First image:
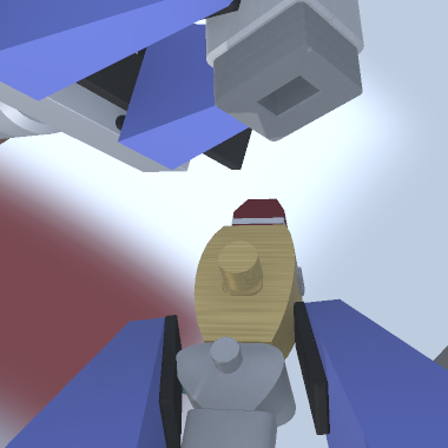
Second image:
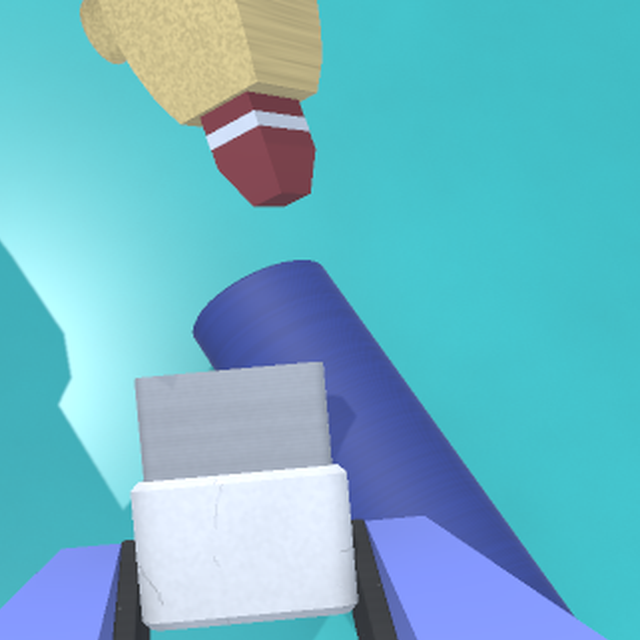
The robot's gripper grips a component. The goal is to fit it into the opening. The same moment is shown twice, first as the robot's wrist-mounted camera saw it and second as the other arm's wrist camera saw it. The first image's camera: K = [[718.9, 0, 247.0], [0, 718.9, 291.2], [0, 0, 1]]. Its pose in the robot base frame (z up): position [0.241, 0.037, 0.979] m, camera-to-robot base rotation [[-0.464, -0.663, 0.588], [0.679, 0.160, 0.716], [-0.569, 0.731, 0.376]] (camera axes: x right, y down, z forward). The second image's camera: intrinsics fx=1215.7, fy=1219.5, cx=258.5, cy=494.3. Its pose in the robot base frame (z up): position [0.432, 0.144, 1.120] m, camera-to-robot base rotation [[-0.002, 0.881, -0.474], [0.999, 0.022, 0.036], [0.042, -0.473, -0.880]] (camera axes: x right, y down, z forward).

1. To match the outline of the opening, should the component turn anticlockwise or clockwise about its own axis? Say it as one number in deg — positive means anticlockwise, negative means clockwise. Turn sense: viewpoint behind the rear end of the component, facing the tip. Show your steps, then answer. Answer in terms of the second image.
Across its tip, its midline runs from [268, 207] to [296, 193]
Matched to the opening, that would run from [266, 205] to [298, 194]
So it's rolled about 32° clockwise
Final answer: 32

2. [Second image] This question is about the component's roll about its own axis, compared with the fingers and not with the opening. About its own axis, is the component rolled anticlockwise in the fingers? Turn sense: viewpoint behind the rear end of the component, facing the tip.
yes

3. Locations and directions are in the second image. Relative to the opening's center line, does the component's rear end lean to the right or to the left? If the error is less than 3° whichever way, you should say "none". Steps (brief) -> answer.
Tip at [282, 200]
20 mm back along its center line: [218, 16]
If it were straight, that would be at [265, 6]
The difference has a component of 47.5 px to the left
At about 9.64 px/mm, that's 47.5 / 9.64 = 4.9 mm
Its rear end leans asin(4.9 / 20) = 14° that way, so its tip points to the right
Final answer: left

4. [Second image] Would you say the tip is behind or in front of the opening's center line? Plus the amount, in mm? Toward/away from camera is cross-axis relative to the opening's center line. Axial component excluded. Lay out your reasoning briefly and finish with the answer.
The second image: tip at [282, 200], opening at [229, 377]
The first image: tip at [263, 204], opening at [288, 97]
Let g be the gap along the axis, d the offset away from the second image's camera, and s the offset to the right in the second image
s ≈ 7.6 mm
In the second image it looks 17.7 mm out along the axis: 1.0 g - 0.06 d = 17.7
In the first image it looks -7.2 mm across the axis (right is positive): 0.82 d + 0.58 s = -7.2
Solving: g = 16.9 mm, d = -14.2 mm
Final answer: in front, 14.2 mm
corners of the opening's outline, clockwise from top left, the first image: [256, 103], [299, 76], [320, 92], [277, 117]
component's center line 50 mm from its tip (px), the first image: [233, 411]
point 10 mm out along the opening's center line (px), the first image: [291, 137]
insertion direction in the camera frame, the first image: [-0.04, -0.92, 0.40]
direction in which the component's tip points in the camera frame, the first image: [0.12, -0.82, 0.56]
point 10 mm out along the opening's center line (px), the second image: [221, 291]
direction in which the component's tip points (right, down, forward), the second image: [0.33, 0.94, 0.03]
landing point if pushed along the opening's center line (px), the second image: [296, 362]
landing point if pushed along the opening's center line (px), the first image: [259, 140]

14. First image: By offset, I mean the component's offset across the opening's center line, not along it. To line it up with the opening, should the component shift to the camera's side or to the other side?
the camera's side

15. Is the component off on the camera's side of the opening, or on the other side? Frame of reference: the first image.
the other side
